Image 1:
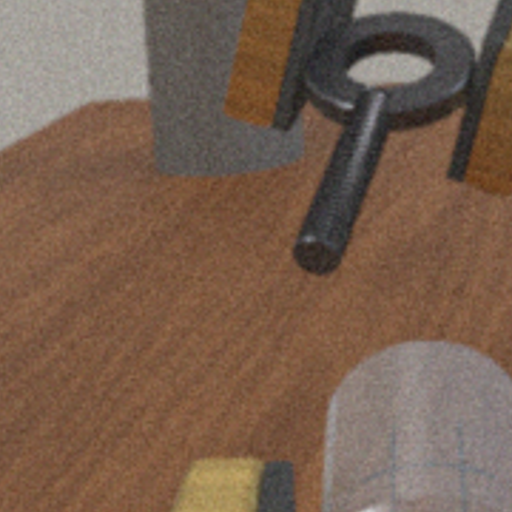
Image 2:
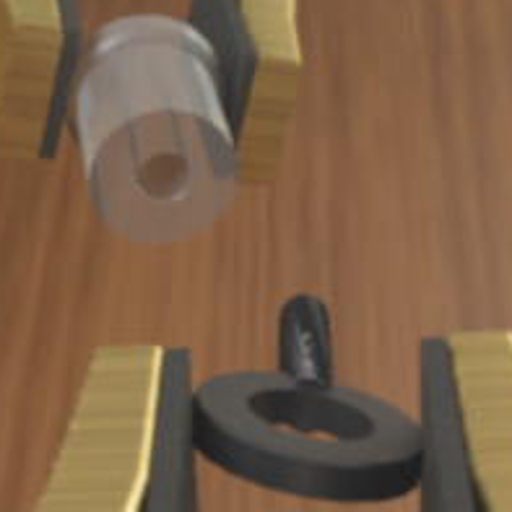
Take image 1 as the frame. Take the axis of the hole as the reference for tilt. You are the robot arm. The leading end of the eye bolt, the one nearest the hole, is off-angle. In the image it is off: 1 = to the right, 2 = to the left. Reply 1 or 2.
2
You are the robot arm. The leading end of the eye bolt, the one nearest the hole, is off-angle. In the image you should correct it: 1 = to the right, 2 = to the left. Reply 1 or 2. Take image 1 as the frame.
1
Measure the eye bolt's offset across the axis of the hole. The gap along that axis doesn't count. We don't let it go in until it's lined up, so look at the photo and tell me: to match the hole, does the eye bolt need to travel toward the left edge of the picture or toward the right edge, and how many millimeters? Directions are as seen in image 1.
Toward the right edge, 10 mm
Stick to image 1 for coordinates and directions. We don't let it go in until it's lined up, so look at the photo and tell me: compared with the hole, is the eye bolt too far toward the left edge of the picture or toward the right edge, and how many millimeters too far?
Toward the left edge, 10 mm
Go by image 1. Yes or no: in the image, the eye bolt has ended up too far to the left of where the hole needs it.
Yes
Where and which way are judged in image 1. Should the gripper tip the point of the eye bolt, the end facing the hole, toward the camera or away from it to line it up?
Toward the camera
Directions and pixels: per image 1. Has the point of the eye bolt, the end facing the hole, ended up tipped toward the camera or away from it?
Away from it
